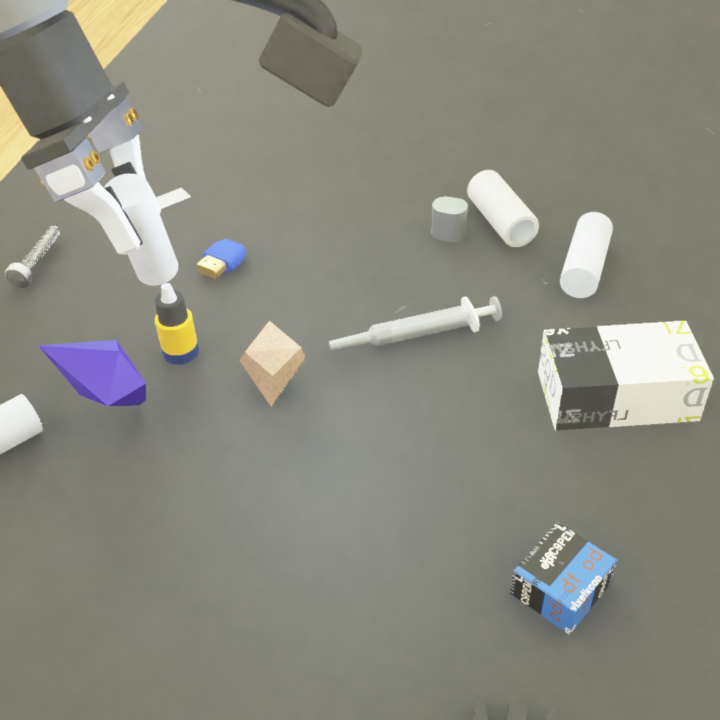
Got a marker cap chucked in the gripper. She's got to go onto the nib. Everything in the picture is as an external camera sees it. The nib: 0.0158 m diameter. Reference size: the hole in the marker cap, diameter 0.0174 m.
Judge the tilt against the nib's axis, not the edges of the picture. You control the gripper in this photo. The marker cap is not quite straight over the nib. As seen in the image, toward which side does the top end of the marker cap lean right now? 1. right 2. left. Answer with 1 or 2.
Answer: 2
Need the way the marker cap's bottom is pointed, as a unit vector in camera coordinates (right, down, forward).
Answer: [0.08, 0.55, 0.83]
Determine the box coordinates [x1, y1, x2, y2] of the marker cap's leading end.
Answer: [137, 253, 178, 285]
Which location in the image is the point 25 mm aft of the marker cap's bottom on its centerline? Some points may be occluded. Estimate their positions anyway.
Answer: x=144, y=236
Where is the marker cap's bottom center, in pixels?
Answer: x=157, y=269
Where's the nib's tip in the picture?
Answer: x=166, y=286
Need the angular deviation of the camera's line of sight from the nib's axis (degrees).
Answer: 53
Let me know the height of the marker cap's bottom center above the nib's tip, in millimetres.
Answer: 10.6
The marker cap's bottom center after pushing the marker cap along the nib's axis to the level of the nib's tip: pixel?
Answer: x=161, y=285
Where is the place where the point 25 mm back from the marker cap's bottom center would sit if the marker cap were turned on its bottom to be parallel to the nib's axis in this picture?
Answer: x=148, y=228
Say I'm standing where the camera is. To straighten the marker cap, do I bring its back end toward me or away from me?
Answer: Away
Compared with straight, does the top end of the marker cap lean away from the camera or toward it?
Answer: toward
